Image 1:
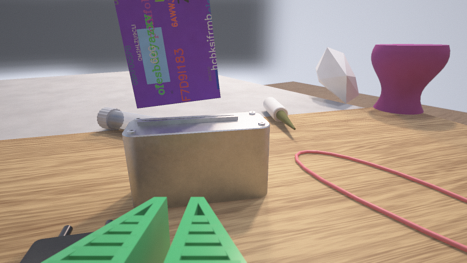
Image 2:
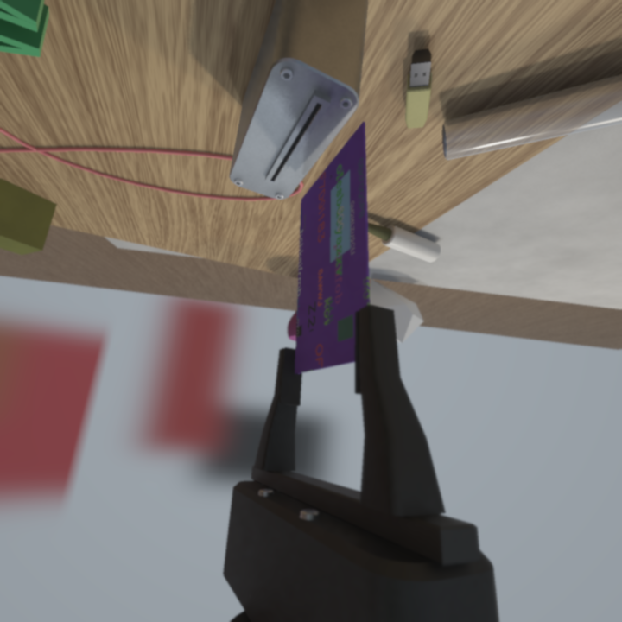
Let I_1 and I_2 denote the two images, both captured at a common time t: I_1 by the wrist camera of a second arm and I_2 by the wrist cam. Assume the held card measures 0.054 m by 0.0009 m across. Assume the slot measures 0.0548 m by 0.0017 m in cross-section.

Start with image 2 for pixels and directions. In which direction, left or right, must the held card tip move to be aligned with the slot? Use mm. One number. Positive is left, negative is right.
16.3
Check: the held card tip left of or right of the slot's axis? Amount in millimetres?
Right, 16.3 mm
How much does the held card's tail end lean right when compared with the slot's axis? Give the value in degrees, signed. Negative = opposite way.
5
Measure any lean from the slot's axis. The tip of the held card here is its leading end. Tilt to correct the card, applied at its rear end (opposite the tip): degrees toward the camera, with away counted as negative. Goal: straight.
-4°
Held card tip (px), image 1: [179, 103]
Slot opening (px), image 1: [189, 117]
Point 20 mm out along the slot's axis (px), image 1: [186, 84]
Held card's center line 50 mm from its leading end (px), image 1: [166, 20]
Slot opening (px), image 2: [291, 149]
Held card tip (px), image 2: [328, 166]
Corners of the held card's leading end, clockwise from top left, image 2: [361, 123], [363, 124], [303, 198], [302, 197]
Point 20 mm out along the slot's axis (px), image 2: [286, 190]
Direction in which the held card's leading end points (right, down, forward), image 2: [0.02, -0.96, 0.28]
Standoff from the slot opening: 5.6 mm
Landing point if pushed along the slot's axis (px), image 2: [329, 155]
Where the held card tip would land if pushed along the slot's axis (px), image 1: [180, 111]
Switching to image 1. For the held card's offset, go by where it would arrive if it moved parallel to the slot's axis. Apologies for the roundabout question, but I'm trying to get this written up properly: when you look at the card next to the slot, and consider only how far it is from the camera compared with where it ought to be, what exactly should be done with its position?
Move it closer to the camera
